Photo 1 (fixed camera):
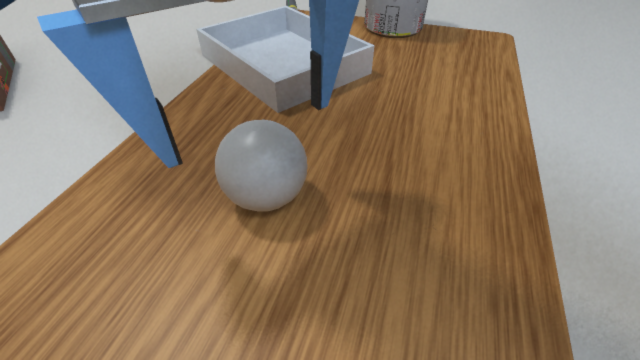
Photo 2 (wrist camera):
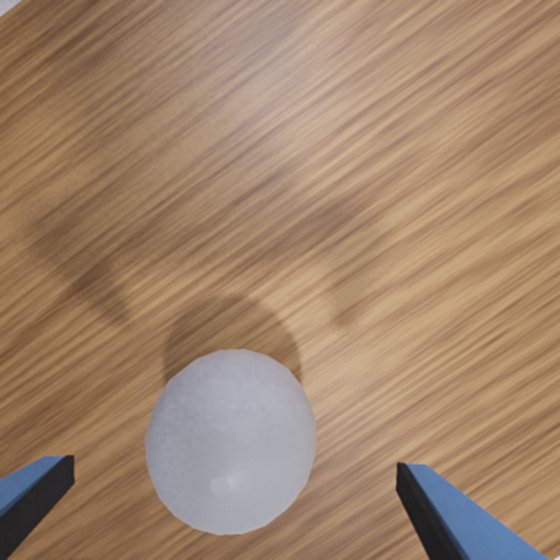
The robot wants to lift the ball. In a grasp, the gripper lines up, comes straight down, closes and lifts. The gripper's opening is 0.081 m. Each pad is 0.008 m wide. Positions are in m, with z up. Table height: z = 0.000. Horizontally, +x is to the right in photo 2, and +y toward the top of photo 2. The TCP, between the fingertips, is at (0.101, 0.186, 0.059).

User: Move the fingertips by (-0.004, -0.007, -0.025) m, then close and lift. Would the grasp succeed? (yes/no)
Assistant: yes

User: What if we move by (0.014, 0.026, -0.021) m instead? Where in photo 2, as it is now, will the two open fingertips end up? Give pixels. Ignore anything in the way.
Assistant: (157, 346) and (421, 352)

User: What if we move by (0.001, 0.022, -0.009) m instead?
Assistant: (95, 370) and (389, 376)

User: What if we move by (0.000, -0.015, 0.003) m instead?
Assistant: (72, 532) and (397, 539)

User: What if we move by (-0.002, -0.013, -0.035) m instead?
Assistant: (127, 445) and (356, 450)
